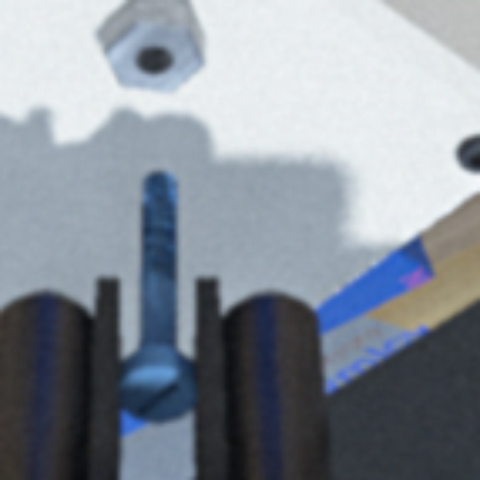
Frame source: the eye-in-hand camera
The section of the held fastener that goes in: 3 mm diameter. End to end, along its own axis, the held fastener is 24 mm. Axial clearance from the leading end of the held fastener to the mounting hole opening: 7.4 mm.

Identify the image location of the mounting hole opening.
[154, 60]
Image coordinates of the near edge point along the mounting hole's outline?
[154, 46]
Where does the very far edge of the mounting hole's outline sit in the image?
[154, 75]
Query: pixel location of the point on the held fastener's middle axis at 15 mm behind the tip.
[158, 312]
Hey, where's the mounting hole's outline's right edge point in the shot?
[173, 60]
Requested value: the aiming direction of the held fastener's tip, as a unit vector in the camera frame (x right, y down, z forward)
[0.01, -0.53, 0.85]
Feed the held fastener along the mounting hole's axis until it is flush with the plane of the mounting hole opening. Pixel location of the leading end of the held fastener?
[160, 120]
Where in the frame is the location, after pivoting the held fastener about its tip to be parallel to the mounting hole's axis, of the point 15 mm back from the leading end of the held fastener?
[159, 327]
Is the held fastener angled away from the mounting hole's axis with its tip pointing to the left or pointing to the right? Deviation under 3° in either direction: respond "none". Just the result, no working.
none
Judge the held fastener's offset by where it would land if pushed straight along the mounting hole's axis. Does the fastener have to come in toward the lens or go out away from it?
in
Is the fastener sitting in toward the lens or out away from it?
out
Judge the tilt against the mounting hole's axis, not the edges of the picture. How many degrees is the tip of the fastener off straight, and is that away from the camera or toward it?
6°, away from the camera
